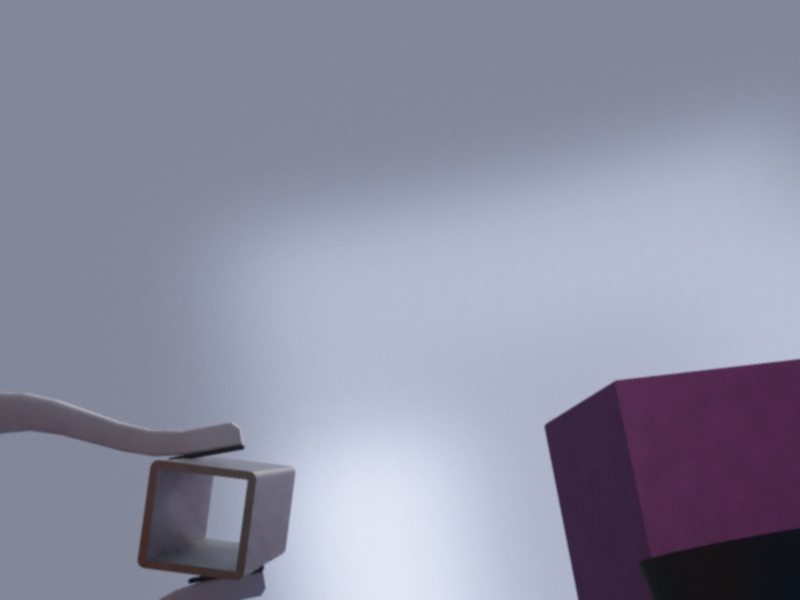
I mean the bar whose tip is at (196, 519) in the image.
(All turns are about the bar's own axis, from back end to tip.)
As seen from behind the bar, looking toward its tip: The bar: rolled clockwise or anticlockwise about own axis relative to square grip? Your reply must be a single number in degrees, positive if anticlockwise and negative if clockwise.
+17
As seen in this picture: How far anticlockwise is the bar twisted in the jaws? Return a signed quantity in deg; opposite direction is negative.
-17
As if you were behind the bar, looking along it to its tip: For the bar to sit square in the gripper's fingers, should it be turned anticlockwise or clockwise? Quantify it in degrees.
clockwise, 17°
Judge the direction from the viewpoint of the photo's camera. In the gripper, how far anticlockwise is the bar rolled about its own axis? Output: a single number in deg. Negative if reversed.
-17
